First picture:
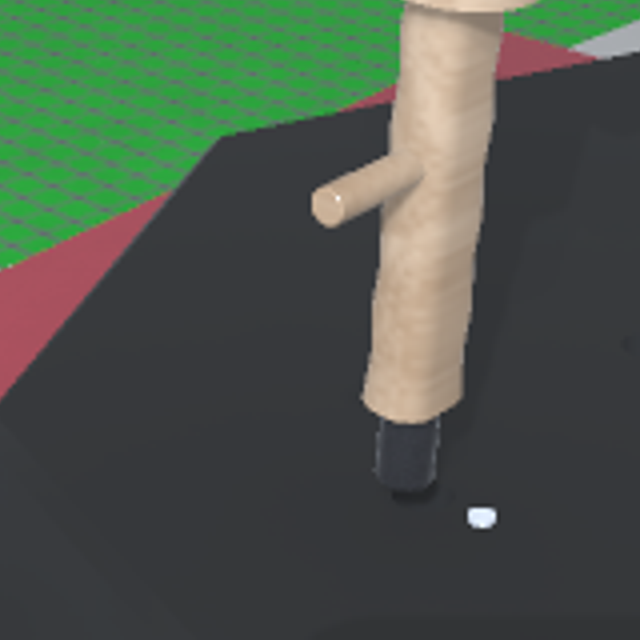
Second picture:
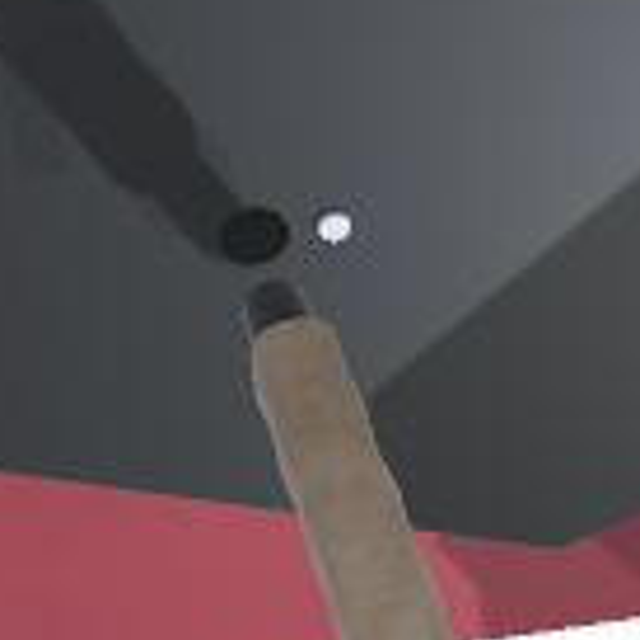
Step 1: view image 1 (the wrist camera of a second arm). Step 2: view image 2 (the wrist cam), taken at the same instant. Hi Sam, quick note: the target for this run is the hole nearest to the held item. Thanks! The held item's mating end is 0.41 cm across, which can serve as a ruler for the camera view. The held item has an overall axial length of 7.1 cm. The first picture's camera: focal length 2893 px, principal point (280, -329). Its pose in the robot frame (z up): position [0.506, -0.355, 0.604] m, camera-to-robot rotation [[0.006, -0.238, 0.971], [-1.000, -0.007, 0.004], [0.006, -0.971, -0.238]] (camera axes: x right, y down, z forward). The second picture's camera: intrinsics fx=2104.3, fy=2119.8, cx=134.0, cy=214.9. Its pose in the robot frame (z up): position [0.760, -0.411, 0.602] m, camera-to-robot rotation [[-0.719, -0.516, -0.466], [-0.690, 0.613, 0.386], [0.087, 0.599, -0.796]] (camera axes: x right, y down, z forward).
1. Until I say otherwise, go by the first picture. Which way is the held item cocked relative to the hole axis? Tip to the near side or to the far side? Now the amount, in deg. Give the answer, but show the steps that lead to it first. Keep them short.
If it were straight, the held item would be seen about 61° from end-on
It's seen about 59° from end-on
Its tail end leans 61 - 59 = 2° to the near side, so its tip points to the far side
Final answer: far side, 2°

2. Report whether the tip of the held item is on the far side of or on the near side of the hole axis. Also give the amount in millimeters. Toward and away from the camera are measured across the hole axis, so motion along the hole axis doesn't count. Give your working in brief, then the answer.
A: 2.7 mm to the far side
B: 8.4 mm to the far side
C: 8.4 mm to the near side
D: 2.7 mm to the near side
The first picture: tip at (403, 475), hole at (423, 495)
The second picture: tip at (273, 304), hole at (254, 237)
Let g be the gap along the axis, d the offset away from the first picture's camera, and s the offset to the right in the first picture
s ≈ -1.4 mm
In the first picture it looks 1.3 mm out along the axis: 0.87 g + 0.49 d = 1.3
In the second picture it looks 4.3 mm out along the axis: 0.62 g - 0.67 d - 0.41 s = 4.3
Solving: g = 3.0 mm, d = -2.7 mm
Final answer: D

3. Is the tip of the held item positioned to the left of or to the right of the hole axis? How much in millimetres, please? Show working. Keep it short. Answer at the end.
Tip at (403, 475), hole at (423, 495)
Gap along the axis ≈ 3.1 mm
Pushed straight in, it lands at (403, 515)
Its miss has a component of 19.8 px left
Scale that way ≈ 14.17 px/mm
Offset = 19.8 / 14.17 = 1.4 mm
Final answer: left, 1.4 mm

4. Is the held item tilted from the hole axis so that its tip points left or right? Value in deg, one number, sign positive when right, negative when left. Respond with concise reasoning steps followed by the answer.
Tip at (403, 475)
30 mm back along its center line: (446, 81)
If it were straight, that would be at (411, 73)
The difference has a component of 35.5 px right
At about 14.88 px/mm, that's 35.5 / 14.88 = 2.4 mm
Its tail end leans asin(2.4 / 30) = 5° that way, so its tip points left
Final answer: -5
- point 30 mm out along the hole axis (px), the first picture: (431, 100)
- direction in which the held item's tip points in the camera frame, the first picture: [-0.08, 0.96, 0.28]
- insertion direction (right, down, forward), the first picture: [-0.01, 0.97, 0.24]
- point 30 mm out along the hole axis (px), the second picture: (331, 593)
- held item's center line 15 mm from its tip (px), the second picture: (331, 464)
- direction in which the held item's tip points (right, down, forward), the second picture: [-0.17, -0.57, 0.80]
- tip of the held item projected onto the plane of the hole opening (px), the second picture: (266, 273)

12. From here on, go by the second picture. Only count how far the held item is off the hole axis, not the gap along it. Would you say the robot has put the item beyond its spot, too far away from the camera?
Yes
